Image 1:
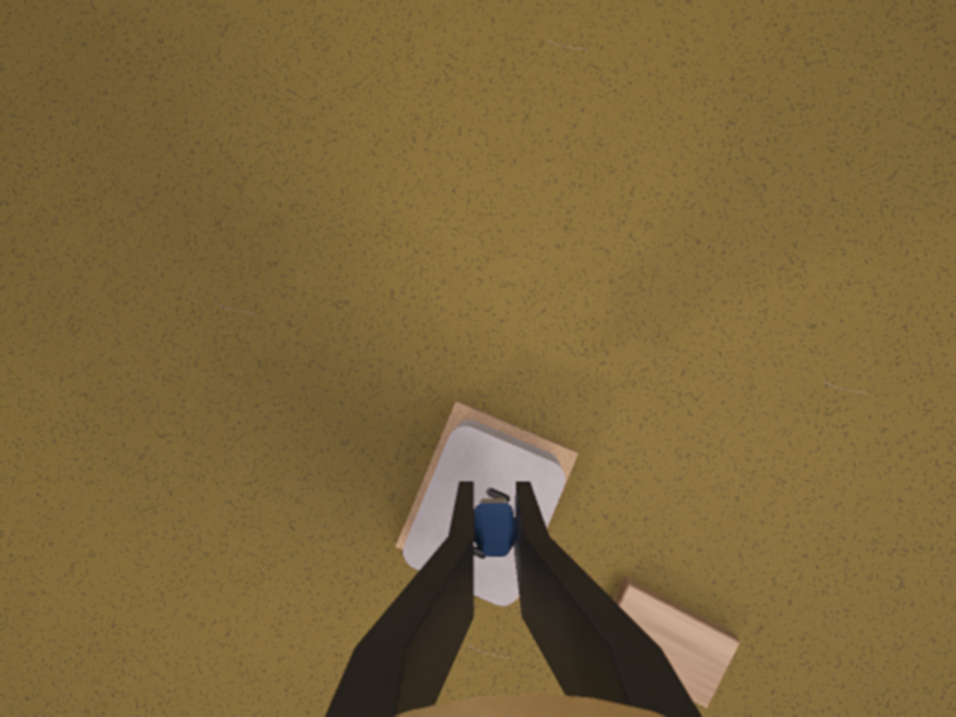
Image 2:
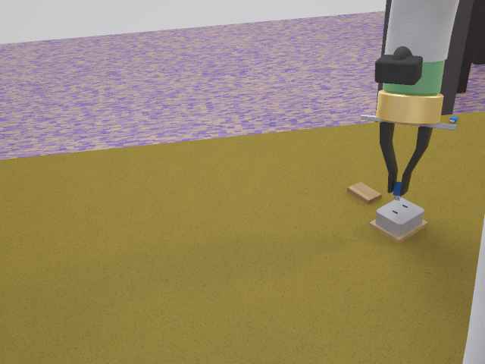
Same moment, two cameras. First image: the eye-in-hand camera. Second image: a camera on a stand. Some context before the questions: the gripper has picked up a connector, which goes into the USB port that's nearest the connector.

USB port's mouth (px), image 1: (498, 495)
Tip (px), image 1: (492, 501)
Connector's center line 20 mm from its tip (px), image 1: (495, 539)
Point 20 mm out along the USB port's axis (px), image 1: (496, 511)
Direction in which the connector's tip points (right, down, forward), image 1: [0.00, -0.25, 0.97]
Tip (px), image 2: (396, 200)
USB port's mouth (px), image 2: (395, 212)
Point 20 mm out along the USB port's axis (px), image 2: (396, 200)
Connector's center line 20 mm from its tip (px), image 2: (398, 185)
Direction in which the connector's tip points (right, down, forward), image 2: [-0.03, 0.96, 0.29]
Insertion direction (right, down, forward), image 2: [0.06, 0.85, 0.53]
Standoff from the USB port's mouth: 22.4 mm
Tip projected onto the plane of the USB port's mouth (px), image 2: (395, 213)
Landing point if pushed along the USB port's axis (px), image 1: (494, 485)

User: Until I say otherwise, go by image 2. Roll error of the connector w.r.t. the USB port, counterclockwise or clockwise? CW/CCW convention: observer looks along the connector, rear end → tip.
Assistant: Counterclockwise

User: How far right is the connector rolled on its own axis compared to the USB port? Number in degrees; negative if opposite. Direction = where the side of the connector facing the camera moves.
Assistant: +22

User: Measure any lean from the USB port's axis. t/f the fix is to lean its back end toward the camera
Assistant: true

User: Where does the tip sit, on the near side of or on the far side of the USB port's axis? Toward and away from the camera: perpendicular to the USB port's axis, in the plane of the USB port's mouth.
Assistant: Near side

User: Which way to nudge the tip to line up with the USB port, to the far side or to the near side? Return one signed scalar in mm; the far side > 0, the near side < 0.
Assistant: +3.8

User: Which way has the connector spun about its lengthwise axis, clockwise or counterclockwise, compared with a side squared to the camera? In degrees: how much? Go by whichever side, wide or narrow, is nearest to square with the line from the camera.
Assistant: Can't tell exactly from this view: probably between 71° clockwise and 4° clockwise. I'd look again from closer, or from another side.

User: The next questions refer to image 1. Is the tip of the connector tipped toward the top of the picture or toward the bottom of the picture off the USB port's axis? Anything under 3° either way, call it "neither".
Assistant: Up

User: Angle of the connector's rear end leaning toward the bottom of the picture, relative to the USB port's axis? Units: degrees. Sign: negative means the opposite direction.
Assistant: +16
